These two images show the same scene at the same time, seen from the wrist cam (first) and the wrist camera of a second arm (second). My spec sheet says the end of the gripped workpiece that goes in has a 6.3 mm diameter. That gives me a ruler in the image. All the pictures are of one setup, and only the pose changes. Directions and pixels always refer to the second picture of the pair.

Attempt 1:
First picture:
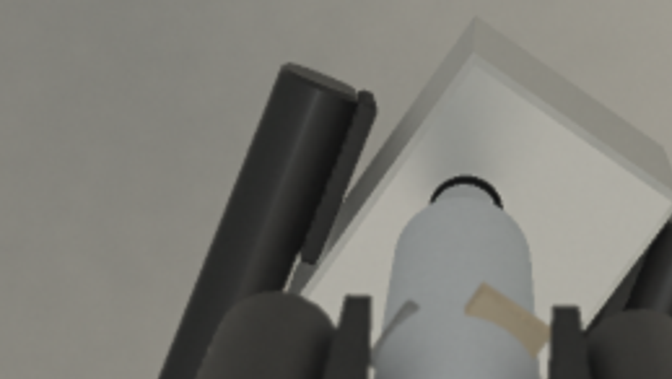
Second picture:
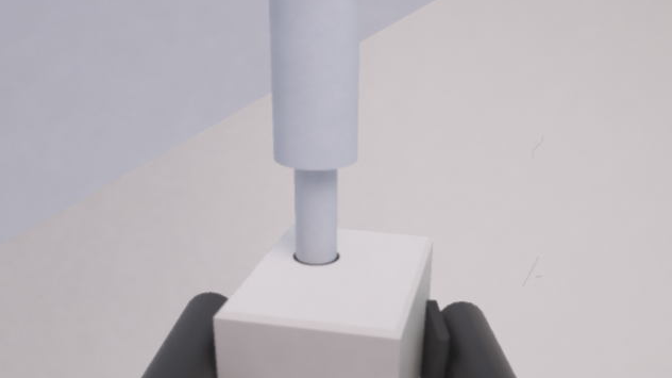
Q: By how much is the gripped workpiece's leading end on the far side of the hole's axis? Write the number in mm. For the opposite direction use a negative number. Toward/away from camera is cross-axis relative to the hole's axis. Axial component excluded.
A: -0.4
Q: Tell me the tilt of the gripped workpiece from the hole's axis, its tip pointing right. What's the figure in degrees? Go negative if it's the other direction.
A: 0
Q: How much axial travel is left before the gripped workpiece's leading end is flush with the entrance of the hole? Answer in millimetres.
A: 0.2 mm

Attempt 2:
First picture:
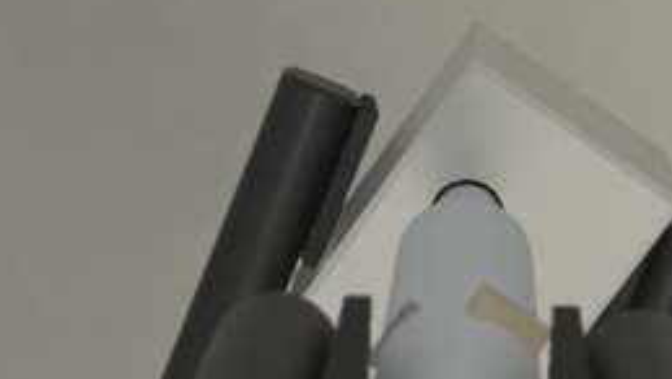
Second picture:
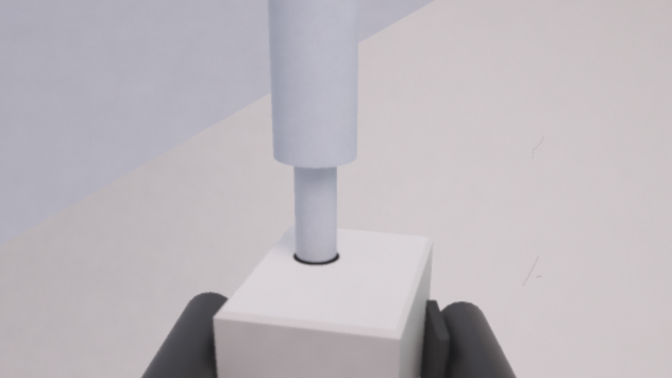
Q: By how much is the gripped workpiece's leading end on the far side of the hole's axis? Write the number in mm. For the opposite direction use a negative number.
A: 0.0
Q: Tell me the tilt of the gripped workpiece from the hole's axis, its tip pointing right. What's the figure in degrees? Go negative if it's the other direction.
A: 0
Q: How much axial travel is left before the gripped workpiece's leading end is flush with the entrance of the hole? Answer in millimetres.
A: 0.4 mm

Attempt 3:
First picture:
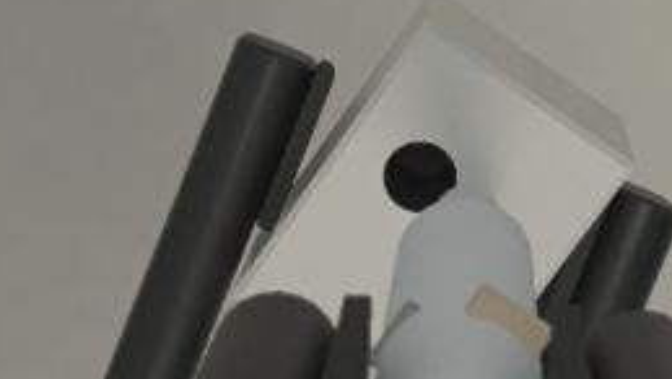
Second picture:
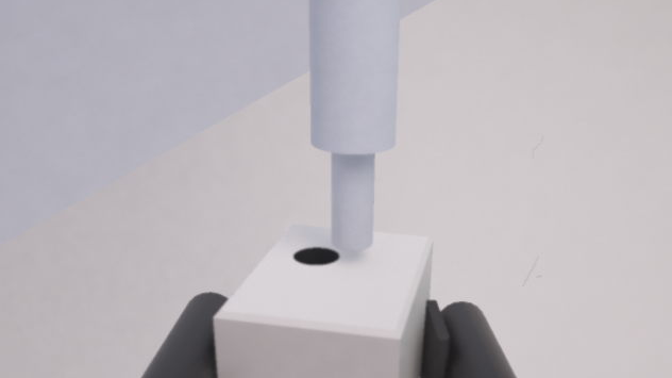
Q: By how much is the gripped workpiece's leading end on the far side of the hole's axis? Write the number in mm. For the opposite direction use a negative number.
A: -1.3
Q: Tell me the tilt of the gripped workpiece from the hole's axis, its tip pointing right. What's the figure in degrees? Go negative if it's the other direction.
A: 0
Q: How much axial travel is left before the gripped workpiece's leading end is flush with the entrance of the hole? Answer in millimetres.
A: 2.7 mm

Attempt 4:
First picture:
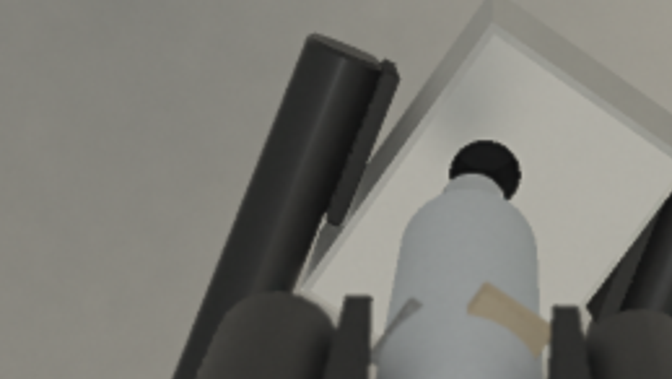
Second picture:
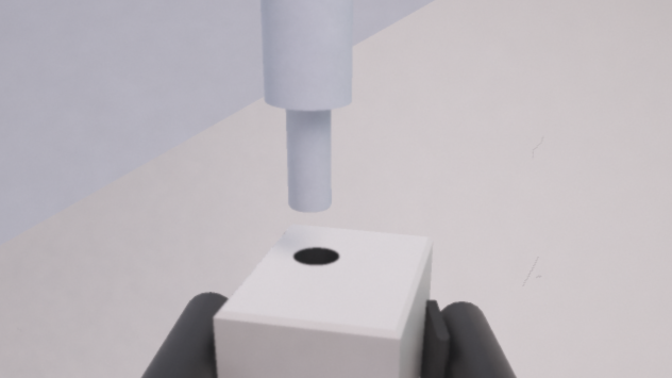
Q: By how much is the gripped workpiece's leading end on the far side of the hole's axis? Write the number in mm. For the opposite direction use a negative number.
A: -1.0
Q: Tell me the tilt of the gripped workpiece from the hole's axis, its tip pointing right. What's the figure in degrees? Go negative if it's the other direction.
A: 0
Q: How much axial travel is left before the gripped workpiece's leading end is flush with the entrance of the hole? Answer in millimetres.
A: 8.6 mm

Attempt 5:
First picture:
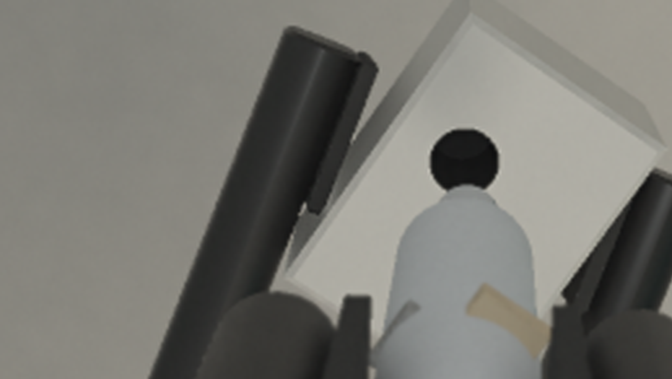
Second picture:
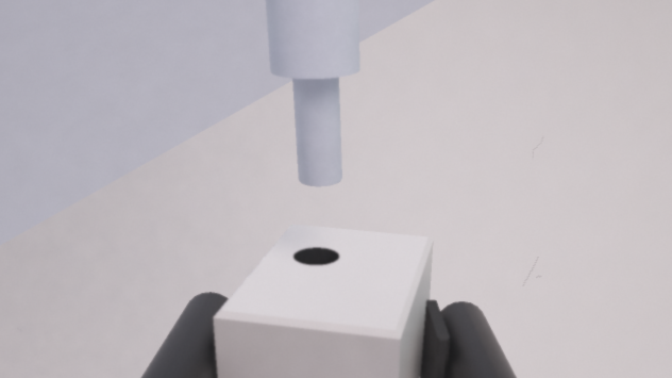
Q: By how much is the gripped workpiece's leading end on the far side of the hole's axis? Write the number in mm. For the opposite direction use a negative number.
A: -2.0
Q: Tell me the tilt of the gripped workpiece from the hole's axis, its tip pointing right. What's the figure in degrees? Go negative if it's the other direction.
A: +2
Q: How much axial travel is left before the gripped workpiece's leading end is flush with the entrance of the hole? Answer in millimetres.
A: 12.8 mm

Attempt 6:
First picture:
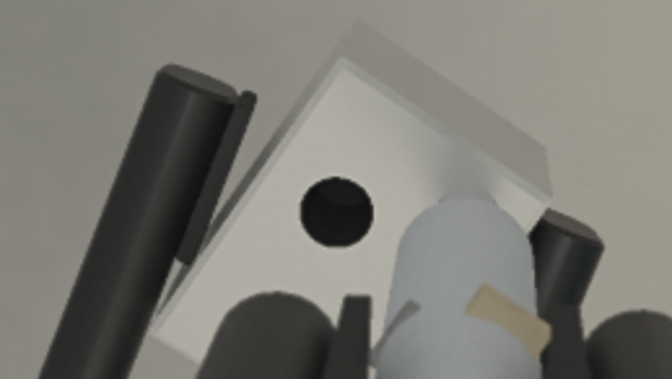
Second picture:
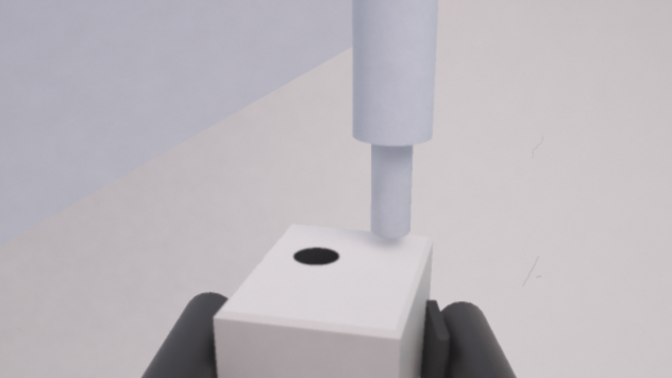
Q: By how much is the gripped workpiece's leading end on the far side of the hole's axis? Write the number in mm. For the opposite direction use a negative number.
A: +5.1
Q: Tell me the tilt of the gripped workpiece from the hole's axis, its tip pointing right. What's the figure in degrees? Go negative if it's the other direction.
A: +1
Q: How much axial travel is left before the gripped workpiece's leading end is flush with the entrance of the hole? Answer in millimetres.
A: 2.2 mm
